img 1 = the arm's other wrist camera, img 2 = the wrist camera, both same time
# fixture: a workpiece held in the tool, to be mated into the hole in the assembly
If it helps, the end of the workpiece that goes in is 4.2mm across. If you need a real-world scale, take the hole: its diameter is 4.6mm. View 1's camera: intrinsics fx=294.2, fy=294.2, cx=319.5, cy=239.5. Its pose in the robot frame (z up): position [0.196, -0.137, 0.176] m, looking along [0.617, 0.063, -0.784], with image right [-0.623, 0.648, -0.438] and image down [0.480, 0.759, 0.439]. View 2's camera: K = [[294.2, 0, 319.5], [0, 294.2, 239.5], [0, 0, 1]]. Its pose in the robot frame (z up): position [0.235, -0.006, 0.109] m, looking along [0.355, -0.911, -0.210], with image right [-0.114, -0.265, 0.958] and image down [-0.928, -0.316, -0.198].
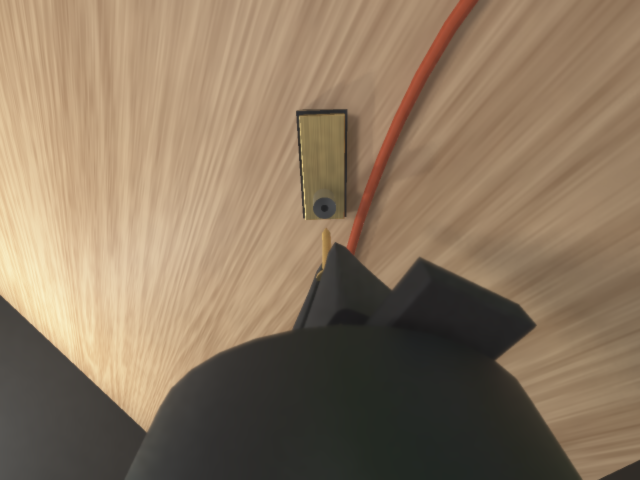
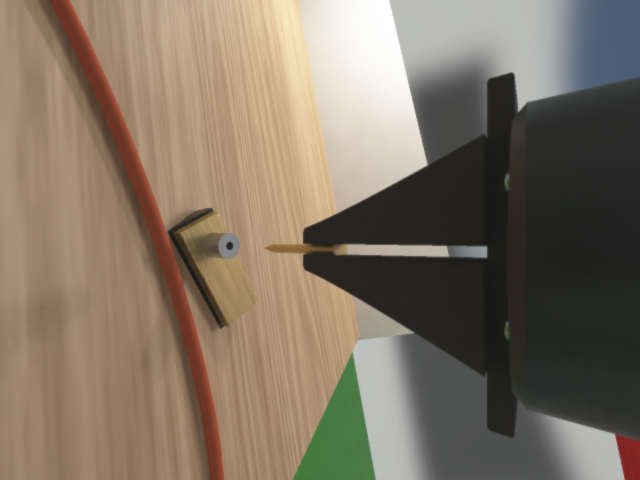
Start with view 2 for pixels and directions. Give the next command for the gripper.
It's lined up and straight, so push it straight in.
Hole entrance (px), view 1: (324, 208)
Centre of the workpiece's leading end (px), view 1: (326, 228)
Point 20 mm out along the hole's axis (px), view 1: (325, 222)
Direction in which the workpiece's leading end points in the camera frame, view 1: [0.00, -0.50, 0.87]
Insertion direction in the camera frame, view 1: [-0.01, -0.47, 0.88]
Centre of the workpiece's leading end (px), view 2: (264, 247)
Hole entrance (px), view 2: (229, 245)
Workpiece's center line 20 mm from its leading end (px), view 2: (296, 248)
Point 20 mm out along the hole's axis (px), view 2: (254, 247)
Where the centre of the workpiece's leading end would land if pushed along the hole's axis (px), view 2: (229, 245)
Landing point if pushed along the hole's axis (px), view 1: (324, 208)
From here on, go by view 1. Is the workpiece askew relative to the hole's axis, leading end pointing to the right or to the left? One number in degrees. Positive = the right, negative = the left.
0.7
